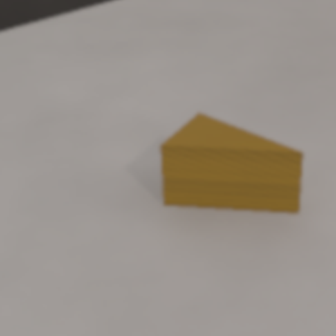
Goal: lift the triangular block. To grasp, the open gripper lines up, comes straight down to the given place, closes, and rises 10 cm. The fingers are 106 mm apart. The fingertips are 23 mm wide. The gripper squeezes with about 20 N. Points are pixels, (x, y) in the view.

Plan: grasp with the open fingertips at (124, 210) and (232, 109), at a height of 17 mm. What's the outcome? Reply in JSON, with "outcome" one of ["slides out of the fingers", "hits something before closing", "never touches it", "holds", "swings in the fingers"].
{"outcome": "holds"}
